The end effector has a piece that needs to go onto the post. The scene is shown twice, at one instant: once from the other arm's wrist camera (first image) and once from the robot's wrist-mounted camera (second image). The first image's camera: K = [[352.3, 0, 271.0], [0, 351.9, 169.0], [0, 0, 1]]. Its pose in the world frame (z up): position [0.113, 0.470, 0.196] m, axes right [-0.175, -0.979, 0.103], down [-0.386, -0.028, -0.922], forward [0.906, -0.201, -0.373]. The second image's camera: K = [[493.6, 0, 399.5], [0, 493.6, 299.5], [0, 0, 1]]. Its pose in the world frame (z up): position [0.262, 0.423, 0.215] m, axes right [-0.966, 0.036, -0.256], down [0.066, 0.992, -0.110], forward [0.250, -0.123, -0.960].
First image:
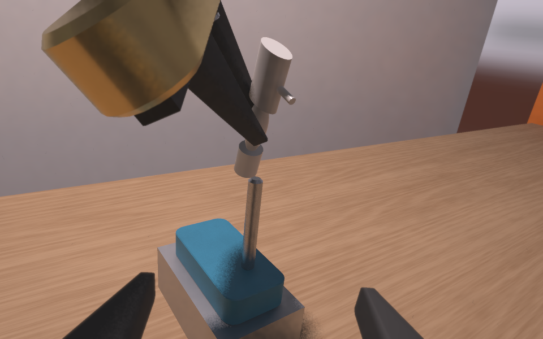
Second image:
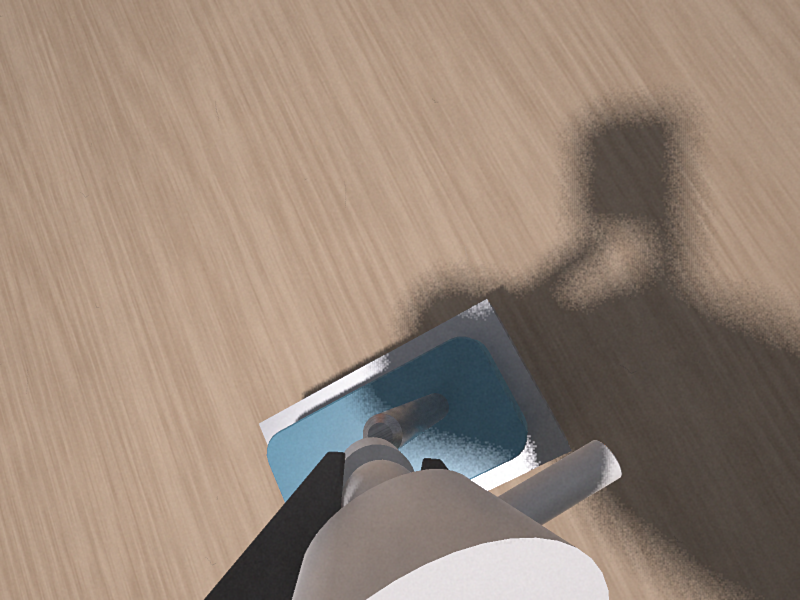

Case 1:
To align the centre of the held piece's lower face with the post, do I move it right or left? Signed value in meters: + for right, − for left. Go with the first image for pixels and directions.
0.006

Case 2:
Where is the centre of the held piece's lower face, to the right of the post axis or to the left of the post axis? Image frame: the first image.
Left

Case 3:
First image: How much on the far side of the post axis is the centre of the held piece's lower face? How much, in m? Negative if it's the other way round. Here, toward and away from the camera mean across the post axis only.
0.000

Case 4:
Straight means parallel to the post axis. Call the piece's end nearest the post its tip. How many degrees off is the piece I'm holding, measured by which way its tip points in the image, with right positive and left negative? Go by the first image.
-7°

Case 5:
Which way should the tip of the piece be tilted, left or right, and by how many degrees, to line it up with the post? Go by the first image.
Right, 7 degrees

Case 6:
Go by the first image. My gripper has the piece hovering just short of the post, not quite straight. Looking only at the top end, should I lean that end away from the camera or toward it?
Away from the camera.
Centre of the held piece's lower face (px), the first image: (245, 170)
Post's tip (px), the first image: (255, 178)
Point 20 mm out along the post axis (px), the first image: (259, 144)
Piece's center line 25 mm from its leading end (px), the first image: (254, 134)
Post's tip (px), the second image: (380, 435)
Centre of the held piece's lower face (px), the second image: (371, 472)
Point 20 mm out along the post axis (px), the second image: (343, 454)
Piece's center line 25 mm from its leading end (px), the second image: (379, 497)
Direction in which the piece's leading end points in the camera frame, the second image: [-0.10, 0.20, 0.97]
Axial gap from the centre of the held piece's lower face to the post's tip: 0.005 m
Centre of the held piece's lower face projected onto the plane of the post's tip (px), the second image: (378, 467)
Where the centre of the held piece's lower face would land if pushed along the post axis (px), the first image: (244, 177)
